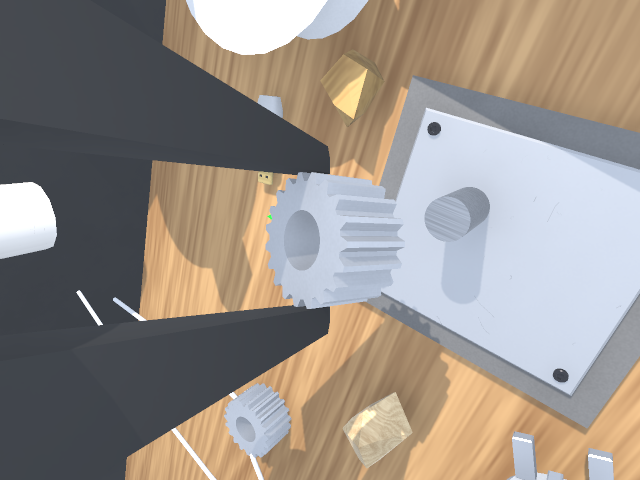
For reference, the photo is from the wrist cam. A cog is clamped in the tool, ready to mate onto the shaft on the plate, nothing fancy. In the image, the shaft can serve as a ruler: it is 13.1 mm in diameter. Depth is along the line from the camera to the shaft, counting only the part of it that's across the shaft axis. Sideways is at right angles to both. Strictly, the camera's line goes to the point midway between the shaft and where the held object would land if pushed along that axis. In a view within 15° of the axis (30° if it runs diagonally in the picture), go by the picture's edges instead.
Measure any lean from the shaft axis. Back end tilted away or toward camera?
away

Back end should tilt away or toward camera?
toward

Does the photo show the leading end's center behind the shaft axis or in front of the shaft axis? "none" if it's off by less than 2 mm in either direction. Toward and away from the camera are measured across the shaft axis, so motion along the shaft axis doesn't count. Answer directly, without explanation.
Behind

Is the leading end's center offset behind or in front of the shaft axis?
Behind
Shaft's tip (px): (446, 219)
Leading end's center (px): (356, 240)
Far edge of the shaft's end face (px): (427, 228)
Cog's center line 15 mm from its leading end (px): (312, 240)
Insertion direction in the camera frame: [0.57, -0.22, 0.79]
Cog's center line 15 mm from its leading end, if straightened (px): (325, 254)
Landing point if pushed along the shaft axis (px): (391, 224)
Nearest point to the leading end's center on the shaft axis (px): (418, 235)
